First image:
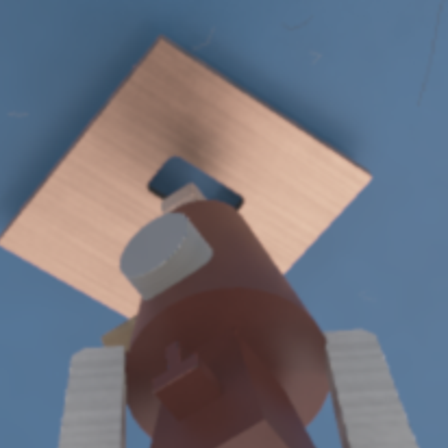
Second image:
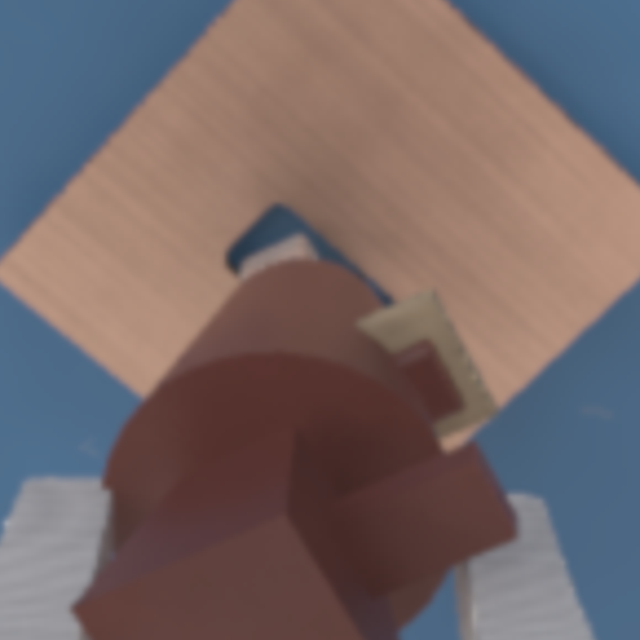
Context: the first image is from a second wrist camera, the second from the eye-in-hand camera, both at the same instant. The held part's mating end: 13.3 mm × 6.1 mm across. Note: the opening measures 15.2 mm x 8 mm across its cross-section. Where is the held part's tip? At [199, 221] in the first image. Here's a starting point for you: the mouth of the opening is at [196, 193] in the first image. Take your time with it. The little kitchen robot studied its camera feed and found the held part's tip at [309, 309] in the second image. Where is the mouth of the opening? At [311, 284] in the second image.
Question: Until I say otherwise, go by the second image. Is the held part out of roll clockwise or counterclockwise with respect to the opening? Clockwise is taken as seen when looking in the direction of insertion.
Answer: Clockwise

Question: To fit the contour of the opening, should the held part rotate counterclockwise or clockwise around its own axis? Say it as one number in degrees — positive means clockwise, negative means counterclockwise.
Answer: -19

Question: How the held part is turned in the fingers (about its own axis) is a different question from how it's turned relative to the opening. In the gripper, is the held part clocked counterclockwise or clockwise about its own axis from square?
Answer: Counterclockwise

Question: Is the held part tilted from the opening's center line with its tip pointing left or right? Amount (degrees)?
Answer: Right, 2°

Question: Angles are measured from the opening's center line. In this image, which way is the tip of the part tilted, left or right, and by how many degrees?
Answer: Right, 2 degrees

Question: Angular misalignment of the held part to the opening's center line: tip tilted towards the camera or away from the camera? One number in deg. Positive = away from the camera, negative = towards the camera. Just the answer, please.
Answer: -3

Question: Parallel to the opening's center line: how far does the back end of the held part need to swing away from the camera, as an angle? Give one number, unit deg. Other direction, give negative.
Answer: -3

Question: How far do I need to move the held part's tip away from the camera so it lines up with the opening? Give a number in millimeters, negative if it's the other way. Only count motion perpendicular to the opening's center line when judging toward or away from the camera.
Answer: +0.4

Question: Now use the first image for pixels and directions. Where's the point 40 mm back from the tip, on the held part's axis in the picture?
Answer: [234, 408]

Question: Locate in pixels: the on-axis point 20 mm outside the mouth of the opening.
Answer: [205, 273]

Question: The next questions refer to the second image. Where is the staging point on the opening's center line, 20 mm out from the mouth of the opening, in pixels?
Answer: [305, 377]

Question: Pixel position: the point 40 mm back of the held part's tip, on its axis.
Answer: [274, 554]

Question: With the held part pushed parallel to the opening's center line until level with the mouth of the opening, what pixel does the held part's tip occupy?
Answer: [311, 280]

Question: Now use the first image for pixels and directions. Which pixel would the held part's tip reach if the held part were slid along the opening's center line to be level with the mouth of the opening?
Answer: [196, 196]

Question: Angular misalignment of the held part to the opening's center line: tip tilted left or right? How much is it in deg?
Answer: Left, 2°
